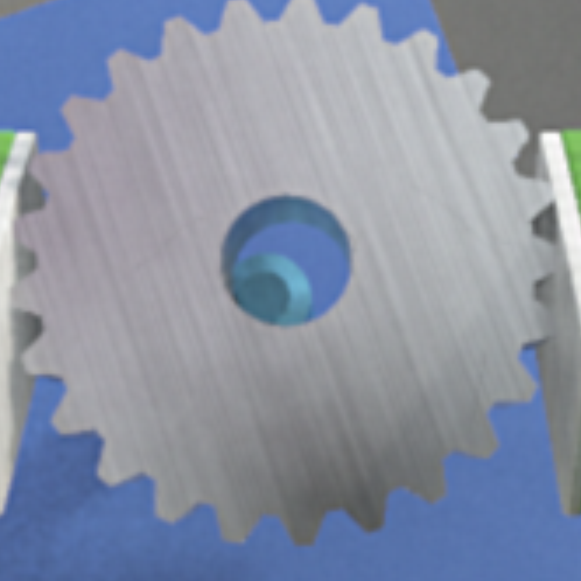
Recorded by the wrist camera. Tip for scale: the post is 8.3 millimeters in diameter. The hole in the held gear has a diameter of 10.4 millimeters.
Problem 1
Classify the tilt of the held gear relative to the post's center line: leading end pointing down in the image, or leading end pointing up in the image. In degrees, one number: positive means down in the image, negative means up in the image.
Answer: 0
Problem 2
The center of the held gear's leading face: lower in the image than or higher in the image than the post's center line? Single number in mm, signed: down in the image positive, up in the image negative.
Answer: -1.0
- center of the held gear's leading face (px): [291, 281]
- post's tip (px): [264, 296]
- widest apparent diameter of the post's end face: 52 px
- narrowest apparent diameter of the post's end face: 51 px
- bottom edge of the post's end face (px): [264, 322]
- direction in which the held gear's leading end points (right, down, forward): [-0.01, 0.20, 0.98]
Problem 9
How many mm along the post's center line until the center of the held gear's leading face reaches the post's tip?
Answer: Hard to tell when looking along the axis: about 0 to 11 mm. A look from the side would help.
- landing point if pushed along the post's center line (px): [292, 285]
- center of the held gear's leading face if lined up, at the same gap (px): [262, 292]
